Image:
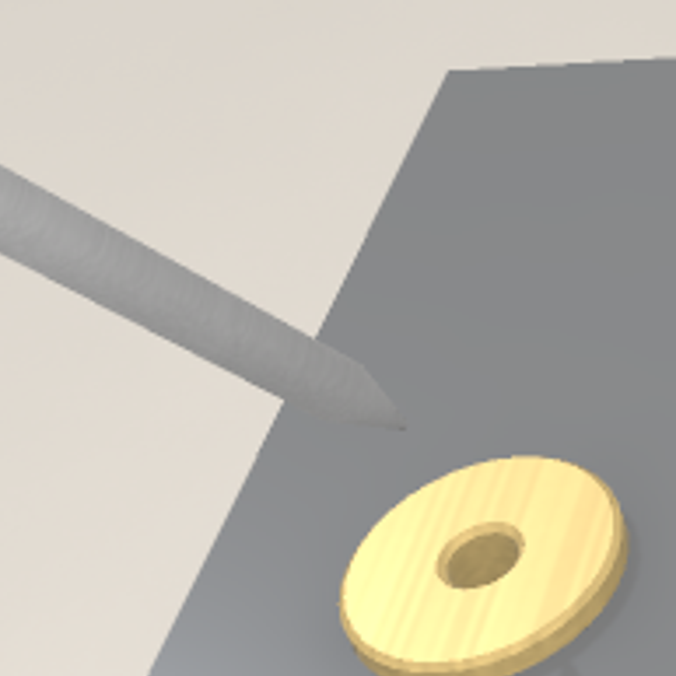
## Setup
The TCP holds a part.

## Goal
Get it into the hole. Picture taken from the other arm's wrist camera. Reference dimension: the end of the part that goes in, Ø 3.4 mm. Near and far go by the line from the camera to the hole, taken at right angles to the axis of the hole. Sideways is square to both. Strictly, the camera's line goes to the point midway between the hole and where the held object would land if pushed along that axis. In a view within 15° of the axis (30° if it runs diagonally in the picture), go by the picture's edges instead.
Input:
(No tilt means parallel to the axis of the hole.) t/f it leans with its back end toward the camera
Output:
true
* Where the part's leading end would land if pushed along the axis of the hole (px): (456, 549)
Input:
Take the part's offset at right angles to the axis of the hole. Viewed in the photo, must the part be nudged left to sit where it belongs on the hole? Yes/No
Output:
No
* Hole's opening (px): (480, 555)
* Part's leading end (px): (404, 425)
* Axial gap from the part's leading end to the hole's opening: 10.1 mm
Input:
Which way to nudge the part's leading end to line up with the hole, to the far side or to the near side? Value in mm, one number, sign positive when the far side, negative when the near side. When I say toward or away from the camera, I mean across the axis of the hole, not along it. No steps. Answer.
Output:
-1.3
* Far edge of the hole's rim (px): (471, 533)
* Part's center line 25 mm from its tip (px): (43, 232)
